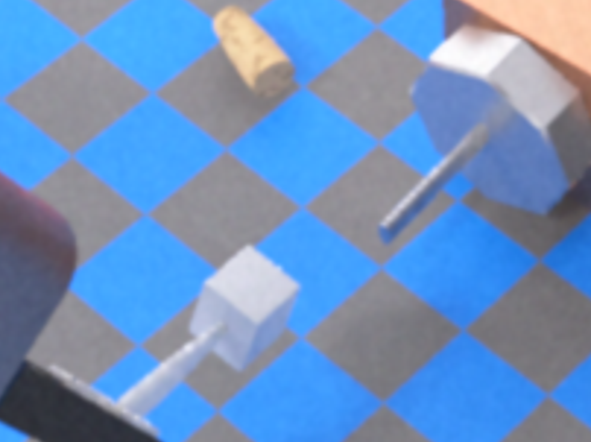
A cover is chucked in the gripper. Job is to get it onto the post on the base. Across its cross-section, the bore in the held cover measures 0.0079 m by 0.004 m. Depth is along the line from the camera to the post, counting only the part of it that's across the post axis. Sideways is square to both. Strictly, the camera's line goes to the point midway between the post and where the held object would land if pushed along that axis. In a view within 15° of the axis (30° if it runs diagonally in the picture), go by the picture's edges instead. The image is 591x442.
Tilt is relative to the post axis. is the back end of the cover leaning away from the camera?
no
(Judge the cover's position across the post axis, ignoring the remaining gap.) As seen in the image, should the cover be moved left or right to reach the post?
Right
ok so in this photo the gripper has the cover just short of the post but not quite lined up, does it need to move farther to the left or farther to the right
farther to the right
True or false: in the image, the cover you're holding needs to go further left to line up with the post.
False
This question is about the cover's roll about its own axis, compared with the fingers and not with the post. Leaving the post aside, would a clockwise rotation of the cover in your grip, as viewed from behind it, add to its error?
Yes
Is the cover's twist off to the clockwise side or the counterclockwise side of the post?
clockwise
